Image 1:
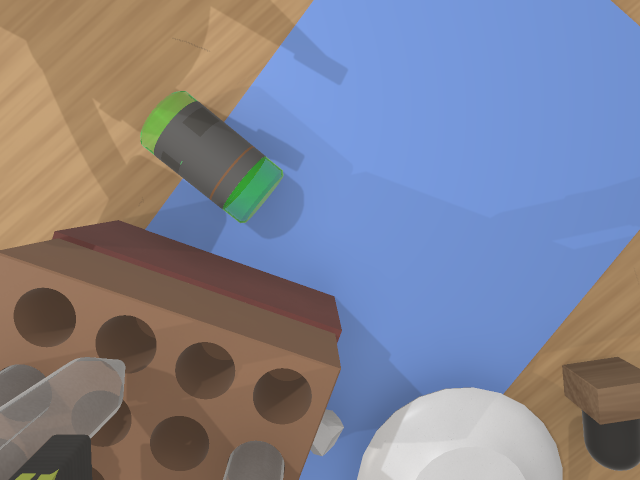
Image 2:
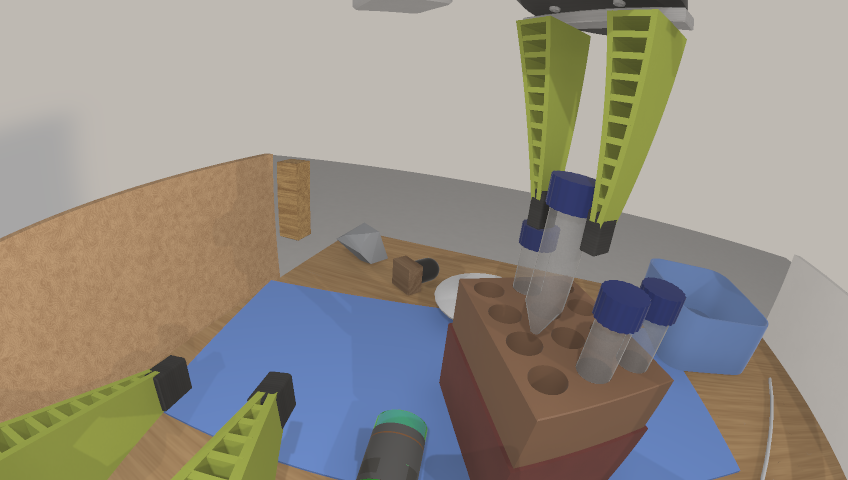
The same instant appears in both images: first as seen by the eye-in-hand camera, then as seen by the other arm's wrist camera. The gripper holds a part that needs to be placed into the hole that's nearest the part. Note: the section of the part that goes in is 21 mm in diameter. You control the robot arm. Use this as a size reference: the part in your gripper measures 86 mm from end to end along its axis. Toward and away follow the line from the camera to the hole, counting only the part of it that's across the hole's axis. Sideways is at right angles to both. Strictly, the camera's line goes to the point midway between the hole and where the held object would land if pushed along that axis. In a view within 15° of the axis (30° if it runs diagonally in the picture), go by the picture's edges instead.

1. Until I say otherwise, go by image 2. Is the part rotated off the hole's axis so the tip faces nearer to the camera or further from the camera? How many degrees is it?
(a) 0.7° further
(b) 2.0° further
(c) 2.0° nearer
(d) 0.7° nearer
b
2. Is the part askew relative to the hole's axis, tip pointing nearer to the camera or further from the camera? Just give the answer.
Further
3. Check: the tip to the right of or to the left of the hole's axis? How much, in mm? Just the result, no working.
3.6 mm right
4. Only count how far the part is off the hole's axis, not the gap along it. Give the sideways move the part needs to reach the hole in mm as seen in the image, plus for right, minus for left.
-3.6 mm
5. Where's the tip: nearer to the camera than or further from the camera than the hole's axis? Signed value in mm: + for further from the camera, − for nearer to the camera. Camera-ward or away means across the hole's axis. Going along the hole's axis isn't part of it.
4.4
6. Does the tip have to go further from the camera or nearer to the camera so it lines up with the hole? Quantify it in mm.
4.4 mm nearer
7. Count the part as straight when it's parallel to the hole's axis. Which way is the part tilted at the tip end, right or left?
Left
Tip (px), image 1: (117, 367)
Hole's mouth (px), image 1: (126, 344)
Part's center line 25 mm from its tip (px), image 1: (78, 399)
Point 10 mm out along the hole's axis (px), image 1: (114, 354)
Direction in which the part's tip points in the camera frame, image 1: [0.01, -0.10, 0.99]
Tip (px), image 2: (535, 331)
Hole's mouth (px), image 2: (524, 343)
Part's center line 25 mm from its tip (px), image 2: (547, 293)
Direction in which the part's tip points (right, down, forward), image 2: [-0.11, 0.90, 0.42]
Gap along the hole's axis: 6.6 mm
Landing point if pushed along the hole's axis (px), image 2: (532, 340)
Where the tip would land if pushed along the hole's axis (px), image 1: (125, 359)
